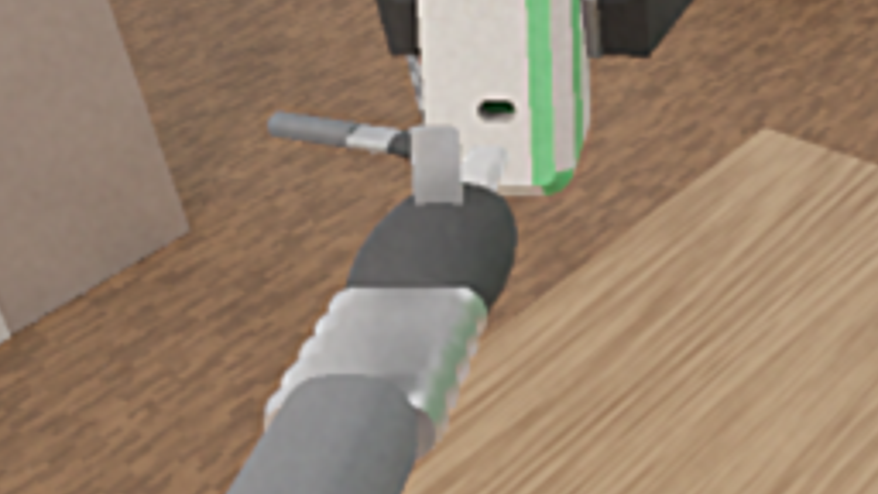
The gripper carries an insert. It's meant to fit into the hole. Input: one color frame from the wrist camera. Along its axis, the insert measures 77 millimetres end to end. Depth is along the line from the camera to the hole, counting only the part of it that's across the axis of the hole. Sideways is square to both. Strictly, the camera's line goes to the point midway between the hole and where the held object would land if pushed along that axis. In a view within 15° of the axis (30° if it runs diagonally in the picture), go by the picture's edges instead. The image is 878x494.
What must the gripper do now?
Shift the insert 1.3 mm to the left. Then push it straight in.
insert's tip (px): [489, 156]
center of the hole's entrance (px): [496, 111]
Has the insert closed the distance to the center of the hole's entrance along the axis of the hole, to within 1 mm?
no
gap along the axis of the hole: 10.9 mm
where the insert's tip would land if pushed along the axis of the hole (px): [508, 118]
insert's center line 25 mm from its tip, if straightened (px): [429, 274]
